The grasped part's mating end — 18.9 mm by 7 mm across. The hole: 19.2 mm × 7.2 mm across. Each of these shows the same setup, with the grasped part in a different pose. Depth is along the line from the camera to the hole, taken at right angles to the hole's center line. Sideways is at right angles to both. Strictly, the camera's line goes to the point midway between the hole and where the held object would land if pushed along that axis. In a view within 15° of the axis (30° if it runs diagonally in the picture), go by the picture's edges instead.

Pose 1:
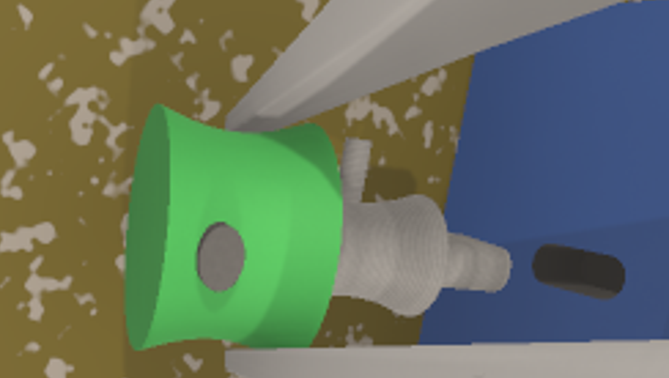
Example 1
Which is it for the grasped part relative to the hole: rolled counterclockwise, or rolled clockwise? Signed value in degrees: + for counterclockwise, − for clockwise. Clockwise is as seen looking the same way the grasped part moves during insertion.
-1
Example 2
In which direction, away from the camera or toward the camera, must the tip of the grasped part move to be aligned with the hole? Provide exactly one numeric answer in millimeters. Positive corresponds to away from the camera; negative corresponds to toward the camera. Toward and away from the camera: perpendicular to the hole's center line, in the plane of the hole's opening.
-2.3
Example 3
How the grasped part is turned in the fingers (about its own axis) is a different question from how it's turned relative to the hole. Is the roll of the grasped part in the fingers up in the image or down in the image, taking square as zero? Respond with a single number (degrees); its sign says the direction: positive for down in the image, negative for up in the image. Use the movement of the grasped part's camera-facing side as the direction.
17
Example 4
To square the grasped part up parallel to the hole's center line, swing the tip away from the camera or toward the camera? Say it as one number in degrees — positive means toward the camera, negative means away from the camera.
-13

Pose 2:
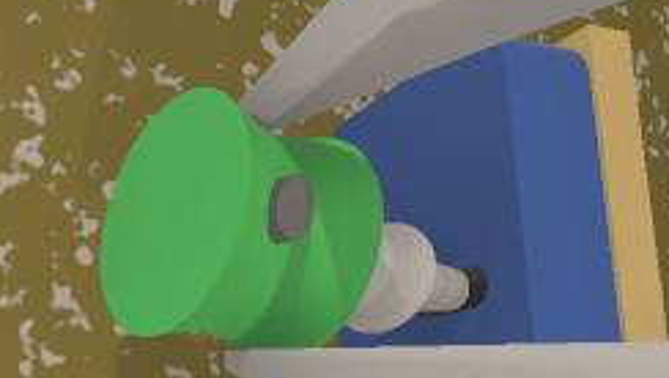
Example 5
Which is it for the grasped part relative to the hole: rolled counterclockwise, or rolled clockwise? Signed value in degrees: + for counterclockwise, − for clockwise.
-8
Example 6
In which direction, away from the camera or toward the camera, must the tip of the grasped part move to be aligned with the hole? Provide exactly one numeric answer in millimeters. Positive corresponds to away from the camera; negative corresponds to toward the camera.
-1.9
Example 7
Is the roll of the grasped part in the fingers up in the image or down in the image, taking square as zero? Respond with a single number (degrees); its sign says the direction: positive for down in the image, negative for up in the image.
1
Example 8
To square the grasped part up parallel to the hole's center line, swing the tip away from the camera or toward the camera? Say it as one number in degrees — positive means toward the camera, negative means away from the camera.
8

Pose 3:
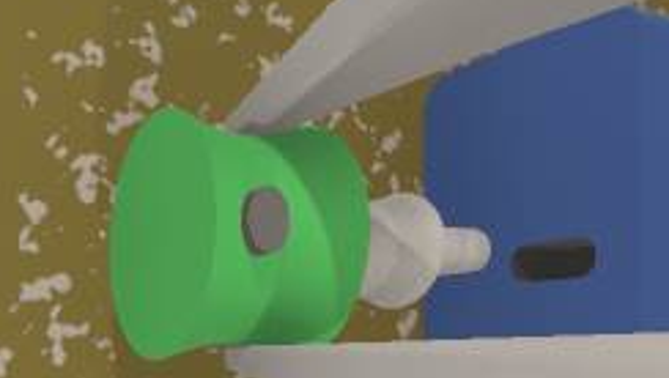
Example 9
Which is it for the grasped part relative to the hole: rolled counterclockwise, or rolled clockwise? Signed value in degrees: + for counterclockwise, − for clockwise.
0
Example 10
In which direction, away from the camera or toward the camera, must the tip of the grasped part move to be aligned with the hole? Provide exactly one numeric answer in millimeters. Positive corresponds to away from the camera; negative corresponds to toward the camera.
0.0
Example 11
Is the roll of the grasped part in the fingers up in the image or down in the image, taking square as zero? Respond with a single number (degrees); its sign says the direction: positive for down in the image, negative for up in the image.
0
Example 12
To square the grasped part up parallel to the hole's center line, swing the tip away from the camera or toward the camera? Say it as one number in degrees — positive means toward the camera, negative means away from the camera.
0

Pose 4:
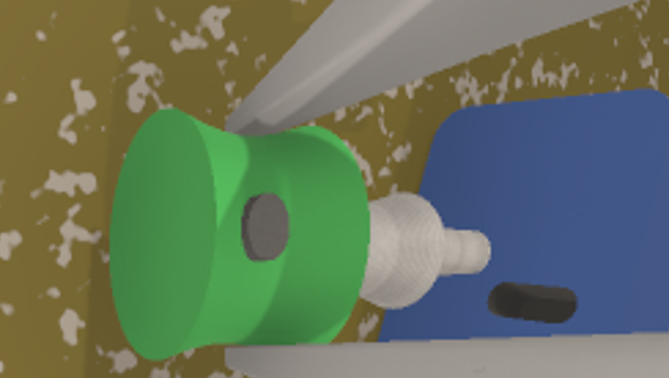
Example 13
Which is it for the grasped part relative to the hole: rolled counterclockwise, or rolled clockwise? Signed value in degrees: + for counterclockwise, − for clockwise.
5
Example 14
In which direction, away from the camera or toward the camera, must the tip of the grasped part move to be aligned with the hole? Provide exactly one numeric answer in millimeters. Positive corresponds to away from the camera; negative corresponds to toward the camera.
2.9
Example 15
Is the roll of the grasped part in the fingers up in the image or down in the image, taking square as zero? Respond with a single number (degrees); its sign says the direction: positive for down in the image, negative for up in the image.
3
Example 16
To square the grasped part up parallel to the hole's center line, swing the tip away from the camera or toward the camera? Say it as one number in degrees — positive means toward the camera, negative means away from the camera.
-7
